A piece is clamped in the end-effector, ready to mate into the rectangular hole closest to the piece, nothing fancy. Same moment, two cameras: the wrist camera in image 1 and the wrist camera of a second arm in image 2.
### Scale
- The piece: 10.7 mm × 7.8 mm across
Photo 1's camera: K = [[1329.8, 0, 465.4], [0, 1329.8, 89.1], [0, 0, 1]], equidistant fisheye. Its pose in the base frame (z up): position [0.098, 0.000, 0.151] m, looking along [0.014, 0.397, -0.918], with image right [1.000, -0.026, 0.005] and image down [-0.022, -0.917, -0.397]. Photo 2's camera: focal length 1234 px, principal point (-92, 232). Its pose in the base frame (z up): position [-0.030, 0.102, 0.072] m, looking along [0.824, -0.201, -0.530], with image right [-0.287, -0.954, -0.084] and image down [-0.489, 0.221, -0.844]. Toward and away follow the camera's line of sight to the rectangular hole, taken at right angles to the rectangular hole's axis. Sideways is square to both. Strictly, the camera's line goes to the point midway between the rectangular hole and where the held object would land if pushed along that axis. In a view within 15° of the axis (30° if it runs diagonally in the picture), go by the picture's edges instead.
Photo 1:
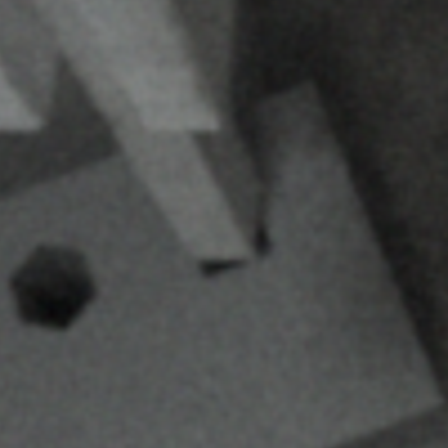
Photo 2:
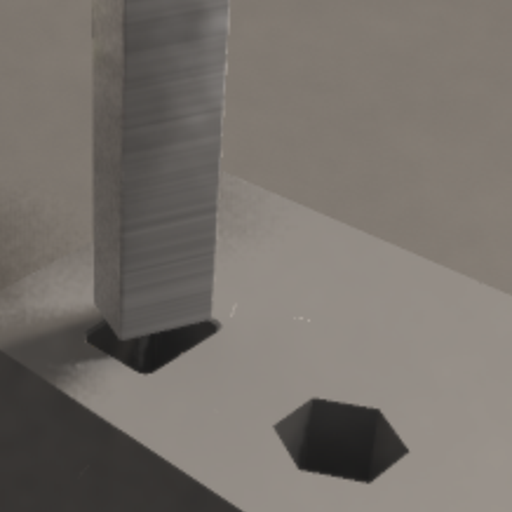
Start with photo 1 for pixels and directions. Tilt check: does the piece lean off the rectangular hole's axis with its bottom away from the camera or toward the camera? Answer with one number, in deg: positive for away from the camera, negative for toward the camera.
0.0
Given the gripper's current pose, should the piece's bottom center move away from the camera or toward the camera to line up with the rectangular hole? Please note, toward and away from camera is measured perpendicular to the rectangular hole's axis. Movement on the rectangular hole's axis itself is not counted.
Away
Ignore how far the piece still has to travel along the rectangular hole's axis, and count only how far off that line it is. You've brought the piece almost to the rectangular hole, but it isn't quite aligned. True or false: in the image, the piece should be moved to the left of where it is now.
True
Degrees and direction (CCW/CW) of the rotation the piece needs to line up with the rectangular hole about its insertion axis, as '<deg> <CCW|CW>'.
22.9 CCW
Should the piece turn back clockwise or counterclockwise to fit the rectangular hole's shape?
counterclockwise
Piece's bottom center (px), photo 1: (226, 219)
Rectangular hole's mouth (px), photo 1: (222, 222)
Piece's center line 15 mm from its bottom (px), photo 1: (205, 179)
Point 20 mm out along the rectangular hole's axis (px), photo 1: (194, 168)
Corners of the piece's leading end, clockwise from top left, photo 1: (199, 179), (259, 180), (254, 260), (193, 259)
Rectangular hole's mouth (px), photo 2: (152, 330)
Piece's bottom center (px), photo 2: (152, 309)
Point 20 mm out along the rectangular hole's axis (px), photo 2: (156, 171)
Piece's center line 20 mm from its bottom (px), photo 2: (156, 148)
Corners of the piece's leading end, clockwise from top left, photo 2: (92, 301), (181, 280), (213, 318), (120, 341)
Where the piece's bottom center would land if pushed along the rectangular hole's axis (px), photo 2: (151, 325)
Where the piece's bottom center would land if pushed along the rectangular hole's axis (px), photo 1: (229, 224)
